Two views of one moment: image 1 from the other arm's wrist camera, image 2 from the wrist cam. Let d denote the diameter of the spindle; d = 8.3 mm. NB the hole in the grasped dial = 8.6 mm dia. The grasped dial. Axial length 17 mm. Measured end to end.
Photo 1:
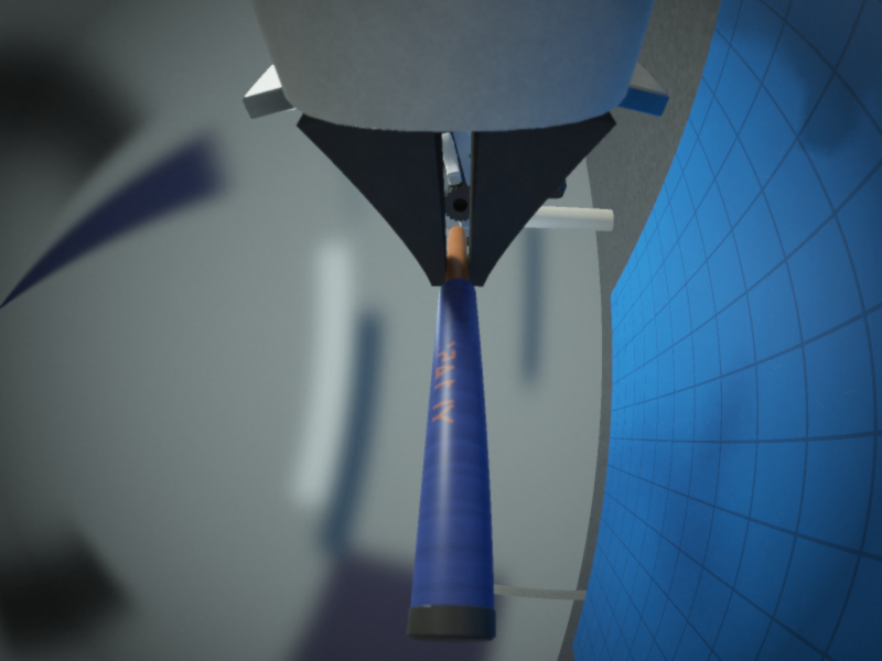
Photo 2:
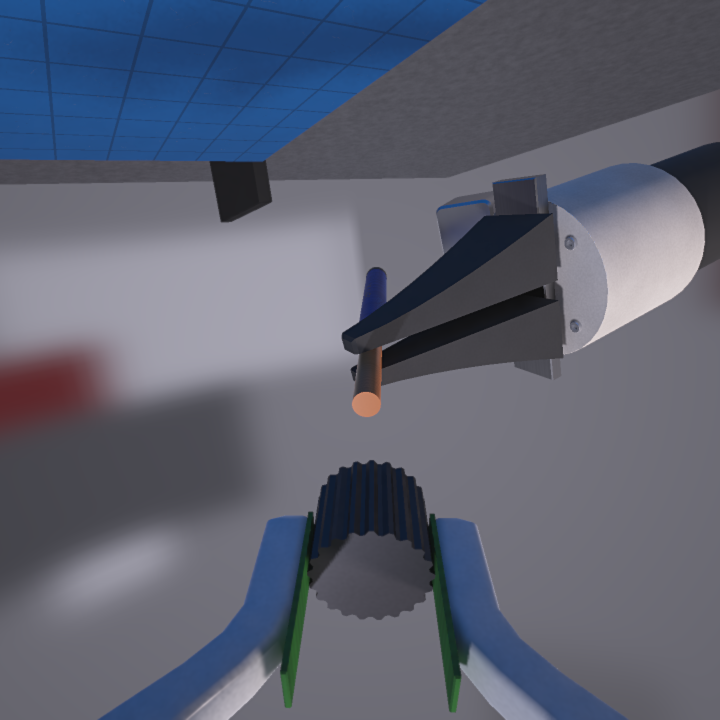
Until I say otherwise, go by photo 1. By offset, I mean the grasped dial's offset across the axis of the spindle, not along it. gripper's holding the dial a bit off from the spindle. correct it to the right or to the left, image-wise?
to the left
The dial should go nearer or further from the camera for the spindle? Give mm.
Further, 3.2 mm.
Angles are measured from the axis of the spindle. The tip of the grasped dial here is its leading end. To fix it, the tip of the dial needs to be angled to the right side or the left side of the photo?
It needs to be angled to the left side.
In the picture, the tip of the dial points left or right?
right
